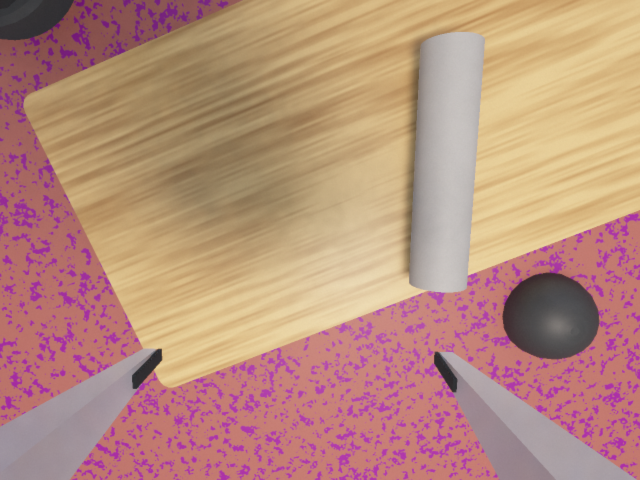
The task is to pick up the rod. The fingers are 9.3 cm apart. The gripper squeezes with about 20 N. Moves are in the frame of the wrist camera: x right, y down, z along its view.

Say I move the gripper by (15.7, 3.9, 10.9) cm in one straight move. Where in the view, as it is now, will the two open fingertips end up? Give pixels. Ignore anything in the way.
(481, 361) and (626, 363)

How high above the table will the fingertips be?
1.8 cm

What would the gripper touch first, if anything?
Nothing

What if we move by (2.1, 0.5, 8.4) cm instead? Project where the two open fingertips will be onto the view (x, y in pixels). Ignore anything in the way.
(261, 316) and (424, 318)

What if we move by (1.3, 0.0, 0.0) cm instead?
(200, 354) and (471, 357)

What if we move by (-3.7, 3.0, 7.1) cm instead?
(150, 368) and (324, 370)

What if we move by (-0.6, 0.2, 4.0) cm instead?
(186, 331) and (392, 333)
